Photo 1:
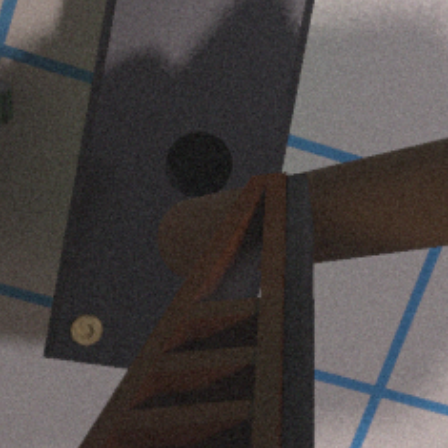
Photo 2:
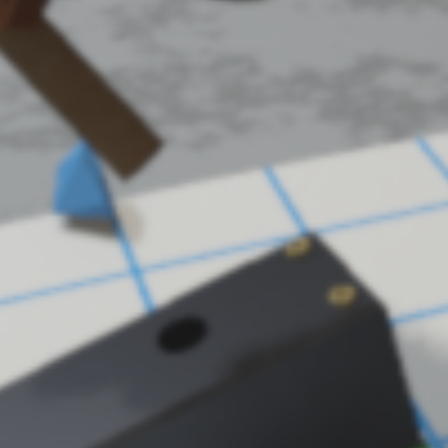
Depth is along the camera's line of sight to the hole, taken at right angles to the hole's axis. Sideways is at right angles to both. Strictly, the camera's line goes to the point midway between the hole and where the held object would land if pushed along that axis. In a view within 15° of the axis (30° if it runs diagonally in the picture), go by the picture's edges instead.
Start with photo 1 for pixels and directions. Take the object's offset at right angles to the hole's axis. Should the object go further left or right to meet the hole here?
right
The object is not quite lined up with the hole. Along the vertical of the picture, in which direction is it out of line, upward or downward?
Downward
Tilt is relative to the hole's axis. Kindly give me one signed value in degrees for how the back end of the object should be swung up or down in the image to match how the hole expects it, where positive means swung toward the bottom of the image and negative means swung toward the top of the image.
+14°
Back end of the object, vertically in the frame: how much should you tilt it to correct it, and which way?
14°, down
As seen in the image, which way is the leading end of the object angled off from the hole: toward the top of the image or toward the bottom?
bottom
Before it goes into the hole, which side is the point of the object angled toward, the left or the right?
It's angled toward the left.
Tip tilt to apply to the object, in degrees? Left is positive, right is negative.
-28°
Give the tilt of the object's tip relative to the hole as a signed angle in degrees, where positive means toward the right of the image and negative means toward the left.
-28°
